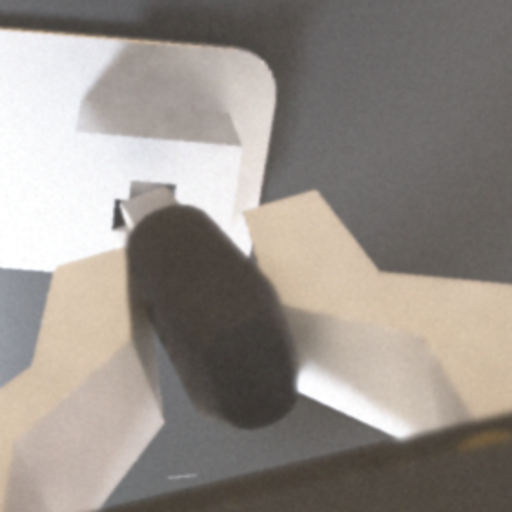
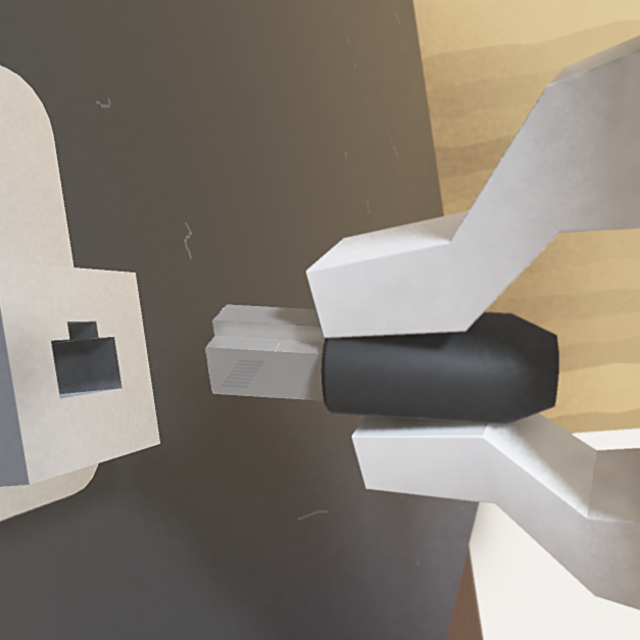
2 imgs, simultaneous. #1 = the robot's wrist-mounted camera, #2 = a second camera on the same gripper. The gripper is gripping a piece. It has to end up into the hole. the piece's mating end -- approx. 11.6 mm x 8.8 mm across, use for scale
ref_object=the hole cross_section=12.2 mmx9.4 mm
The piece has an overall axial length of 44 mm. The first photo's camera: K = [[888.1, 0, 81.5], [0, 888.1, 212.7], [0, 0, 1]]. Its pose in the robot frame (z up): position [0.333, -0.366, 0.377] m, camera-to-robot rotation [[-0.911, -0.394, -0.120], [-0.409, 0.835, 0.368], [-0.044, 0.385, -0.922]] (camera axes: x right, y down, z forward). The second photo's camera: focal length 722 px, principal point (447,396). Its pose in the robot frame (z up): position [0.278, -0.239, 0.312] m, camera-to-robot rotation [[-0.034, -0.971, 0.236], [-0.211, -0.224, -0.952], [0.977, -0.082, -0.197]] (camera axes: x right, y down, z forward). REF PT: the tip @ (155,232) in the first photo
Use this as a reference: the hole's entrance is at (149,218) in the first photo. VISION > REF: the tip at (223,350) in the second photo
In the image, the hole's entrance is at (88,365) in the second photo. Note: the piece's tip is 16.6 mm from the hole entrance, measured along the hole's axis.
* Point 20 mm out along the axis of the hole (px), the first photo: (153,275)
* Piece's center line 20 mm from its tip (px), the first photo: (190,283)
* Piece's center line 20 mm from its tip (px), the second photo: (373,359)
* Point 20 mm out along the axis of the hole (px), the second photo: (229,351)
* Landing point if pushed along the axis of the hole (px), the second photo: (113,361)
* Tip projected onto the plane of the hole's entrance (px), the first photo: (151,188)
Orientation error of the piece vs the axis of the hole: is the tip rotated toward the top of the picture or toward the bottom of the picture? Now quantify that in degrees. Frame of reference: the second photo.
Up, 9°
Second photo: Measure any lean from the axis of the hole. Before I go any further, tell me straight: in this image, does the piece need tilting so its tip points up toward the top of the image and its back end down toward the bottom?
No
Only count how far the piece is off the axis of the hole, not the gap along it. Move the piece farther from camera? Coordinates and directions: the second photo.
No
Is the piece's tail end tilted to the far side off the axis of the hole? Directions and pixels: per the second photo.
Yes
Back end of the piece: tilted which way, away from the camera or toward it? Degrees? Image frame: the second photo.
Away from the camera, 7°
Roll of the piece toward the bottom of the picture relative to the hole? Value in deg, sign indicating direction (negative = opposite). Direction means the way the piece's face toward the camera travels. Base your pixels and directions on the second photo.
+23
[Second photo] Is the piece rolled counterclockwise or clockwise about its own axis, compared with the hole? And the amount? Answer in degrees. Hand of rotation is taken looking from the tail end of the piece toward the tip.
Counterclockwise, 23°
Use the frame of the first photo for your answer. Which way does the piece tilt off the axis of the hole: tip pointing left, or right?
Left
